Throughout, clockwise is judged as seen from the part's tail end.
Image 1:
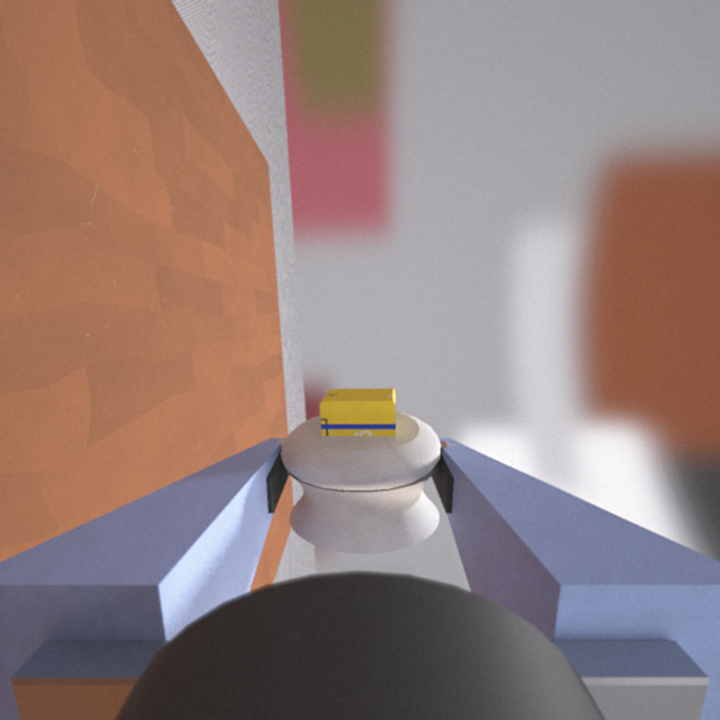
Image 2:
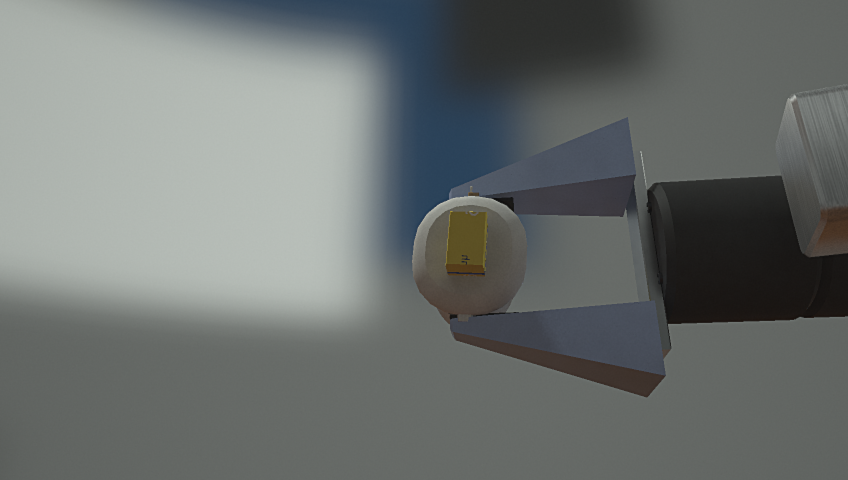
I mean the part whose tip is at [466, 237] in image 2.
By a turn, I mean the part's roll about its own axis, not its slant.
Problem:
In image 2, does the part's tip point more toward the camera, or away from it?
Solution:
toward
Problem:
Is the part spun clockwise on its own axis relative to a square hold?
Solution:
no
